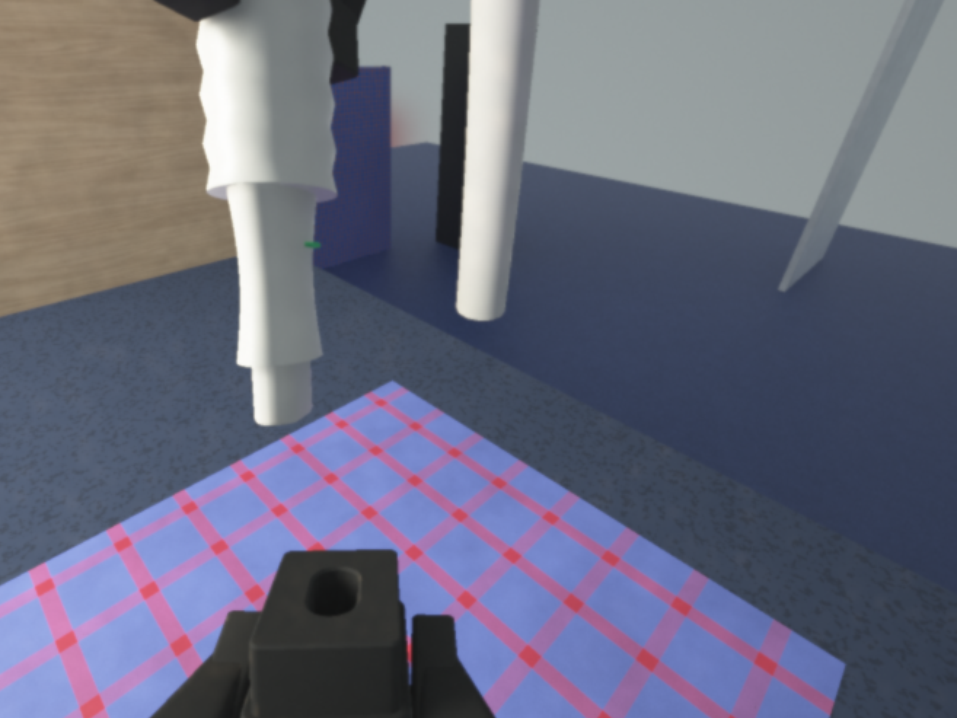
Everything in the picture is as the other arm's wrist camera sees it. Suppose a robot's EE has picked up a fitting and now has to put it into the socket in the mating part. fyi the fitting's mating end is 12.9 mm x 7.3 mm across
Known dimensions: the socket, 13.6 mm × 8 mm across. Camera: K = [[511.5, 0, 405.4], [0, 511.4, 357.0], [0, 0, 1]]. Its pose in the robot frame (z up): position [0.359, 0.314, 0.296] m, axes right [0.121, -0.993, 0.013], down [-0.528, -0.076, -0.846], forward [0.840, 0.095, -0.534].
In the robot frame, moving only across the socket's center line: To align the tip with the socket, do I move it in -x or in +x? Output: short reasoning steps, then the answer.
Move right ≈ 7.6 mm, along [0.29, -0.95, -0.07]
Move away from the camera ≈ -6.6 mm, along [0.86, 0.29, -0.42]
x: 7.6 × 0.29 + -6.6 × 0.86 = -3.5 mm
=> -x

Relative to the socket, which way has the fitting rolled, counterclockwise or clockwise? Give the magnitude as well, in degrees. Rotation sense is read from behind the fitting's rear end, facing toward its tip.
Clockwise, 11°

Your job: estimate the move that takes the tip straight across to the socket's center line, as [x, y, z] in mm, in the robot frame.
[-3.5, -9.2, 2.2]

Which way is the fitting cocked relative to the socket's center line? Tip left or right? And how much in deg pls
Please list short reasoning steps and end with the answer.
Tip at [284, 415]
50 mm back along its center line: [269, 104]
If it were straight, that would be at [276, 106]
The difference has a component of 7.1 px left
At about 6.57 px/mm, that's 7.1 / 6.57 = 1.1 mm
Its rear end leans asin(1.1 / 50) = 1° that way, so its tip points right
=> Right, 1°

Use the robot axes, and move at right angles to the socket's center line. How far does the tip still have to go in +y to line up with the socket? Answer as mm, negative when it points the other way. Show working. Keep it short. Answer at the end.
Move right ≈ 7.6 mm, along [0.29, -0.95, -0.07]
Move away from the camera ≈ -6.6 mm, along [0.86, 0.29, -0.42]
y: 7.6 × -0.95 + -6.6 × 0.29 = -9.1 mm
=> -9.1

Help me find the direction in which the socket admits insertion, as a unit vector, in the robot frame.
[-0.42, -0.06, -0.91]

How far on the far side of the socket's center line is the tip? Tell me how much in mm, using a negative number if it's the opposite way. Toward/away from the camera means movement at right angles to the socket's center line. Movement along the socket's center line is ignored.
6.6

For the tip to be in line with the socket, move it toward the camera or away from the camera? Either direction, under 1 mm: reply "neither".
Toward

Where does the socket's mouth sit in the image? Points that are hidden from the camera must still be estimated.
[334, 589]

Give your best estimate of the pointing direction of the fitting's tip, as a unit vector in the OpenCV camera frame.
[0.01, 0.99, 0.14]

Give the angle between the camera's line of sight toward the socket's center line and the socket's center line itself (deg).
59°

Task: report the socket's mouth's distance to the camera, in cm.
9.5 cm

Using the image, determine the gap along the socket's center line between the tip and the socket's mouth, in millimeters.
28.5 mm

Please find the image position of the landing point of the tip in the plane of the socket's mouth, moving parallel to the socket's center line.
[289, 572]

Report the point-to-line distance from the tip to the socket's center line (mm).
10.1 mm
